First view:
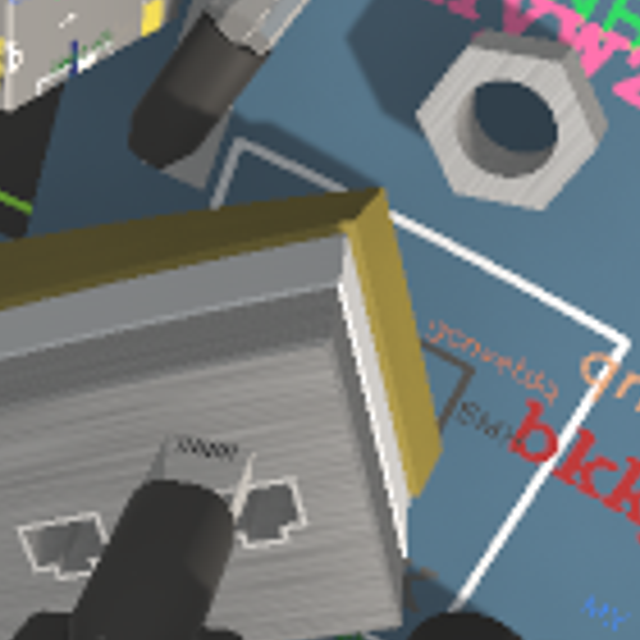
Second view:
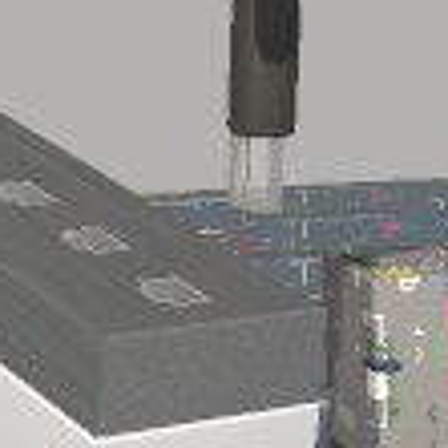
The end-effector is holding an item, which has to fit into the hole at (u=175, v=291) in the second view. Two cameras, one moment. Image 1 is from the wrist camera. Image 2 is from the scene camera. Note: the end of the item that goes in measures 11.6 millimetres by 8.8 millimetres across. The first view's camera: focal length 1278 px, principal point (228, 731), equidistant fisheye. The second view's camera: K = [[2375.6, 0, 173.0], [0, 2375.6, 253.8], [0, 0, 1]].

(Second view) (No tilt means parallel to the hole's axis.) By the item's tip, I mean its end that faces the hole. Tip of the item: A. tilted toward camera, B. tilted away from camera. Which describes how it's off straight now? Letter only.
A
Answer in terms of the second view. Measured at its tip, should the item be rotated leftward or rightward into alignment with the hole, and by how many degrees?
Leftward, 3°
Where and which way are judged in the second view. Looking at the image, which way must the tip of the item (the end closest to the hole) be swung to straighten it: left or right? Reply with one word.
left
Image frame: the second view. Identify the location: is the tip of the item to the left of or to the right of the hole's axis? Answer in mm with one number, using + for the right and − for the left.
14
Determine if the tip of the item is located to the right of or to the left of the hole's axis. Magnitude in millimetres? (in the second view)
14 mm right
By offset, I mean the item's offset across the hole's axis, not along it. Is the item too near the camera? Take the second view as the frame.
No
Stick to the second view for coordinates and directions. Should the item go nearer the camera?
Yes
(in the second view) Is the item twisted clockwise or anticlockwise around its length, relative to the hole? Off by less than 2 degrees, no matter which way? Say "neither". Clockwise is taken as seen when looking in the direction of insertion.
clockwise
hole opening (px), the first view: (256, 508)
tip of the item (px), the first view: (208, 461)
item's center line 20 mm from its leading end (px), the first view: (171, 545)
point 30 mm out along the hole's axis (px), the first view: (232, 627)
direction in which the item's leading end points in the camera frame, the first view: [0.21, -0.67, 0.71]
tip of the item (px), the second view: (257, 205)
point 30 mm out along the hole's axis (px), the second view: (189, 145)
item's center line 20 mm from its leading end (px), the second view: (261, 105)
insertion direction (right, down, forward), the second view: [-0.09, 0.94, 0.33]
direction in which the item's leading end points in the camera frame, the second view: [-0.03, 0.97, 0.26]
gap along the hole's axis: 16 mm
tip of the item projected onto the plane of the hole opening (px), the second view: (249, 281)
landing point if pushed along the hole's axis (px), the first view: (224, 406)
